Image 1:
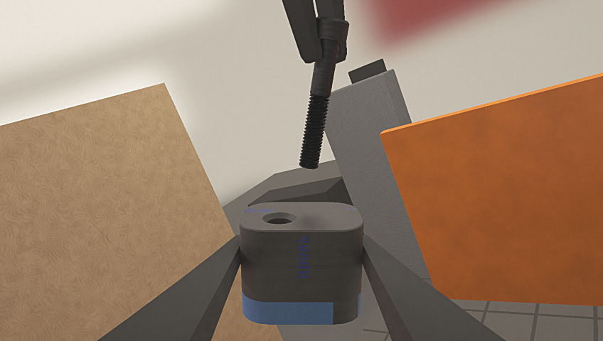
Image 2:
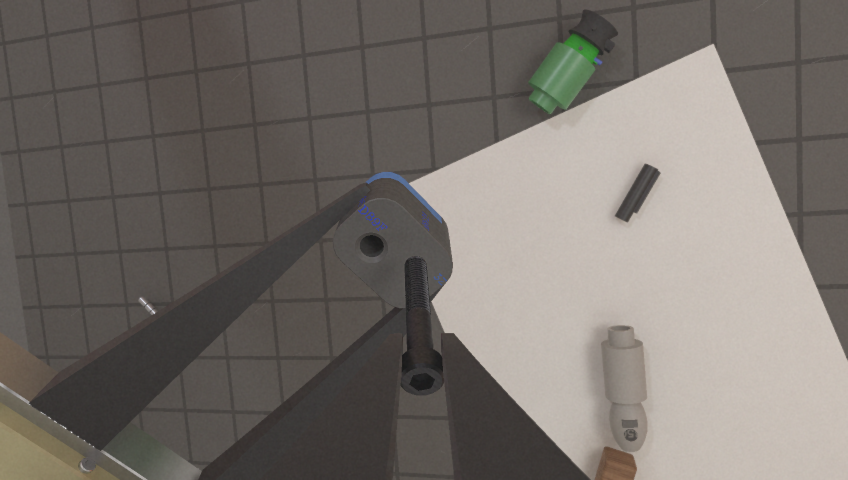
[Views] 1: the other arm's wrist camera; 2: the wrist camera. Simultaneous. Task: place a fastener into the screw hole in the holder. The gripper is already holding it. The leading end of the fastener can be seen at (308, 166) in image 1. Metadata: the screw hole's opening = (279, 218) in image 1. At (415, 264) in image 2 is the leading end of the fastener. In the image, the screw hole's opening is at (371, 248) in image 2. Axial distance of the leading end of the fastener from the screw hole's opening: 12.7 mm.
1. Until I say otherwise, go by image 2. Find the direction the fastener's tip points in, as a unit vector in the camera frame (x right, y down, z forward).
[-0.04, -0.54, 0.84]
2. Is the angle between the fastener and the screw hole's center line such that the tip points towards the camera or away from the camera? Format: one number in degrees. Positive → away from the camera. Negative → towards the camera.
-9
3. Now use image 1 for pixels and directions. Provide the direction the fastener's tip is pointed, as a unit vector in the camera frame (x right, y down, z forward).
[-0.15, 0.94, 0.30]
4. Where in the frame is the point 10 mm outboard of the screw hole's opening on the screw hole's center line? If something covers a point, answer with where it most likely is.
(278, 183)
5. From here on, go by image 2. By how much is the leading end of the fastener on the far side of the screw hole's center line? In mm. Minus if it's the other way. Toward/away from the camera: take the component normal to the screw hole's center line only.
-2.2
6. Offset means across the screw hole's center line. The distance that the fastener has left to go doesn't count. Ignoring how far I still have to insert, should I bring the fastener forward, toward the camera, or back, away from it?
I should bring it back.
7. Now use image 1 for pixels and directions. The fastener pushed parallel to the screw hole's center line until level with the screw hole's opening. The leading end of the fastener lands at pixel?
(308, 207)
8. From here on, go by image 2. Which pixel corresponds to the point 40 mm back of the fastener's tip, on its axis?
(421, 378)
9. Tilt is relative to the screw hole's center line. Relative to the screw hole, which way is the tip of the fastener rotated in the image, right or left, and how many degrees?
Left, 3 degrees
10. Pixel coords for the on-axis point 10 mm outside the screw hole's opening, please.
(368, 262)
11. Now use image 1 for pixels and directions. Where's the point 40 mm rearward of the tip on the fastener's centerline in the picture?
(331, 23)
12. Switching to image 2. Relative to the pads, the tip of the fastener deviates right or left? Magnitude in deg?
Left, 2°
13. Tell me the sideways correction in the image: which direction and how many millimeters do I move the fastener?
Left, 12.6 mm
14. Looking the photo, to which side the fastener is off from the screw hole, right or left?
Right
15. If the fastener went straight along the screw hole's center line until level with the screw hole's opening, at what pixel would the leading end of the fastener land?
(415, 245)
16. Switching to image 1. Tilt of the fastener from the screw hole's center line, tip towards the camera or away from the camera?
Away
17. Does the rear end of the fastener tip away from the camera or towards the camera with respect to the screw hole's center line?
Towards
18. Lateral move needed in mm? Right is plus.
-8.4 mm
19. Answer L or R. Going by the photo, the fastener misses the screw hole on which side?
R
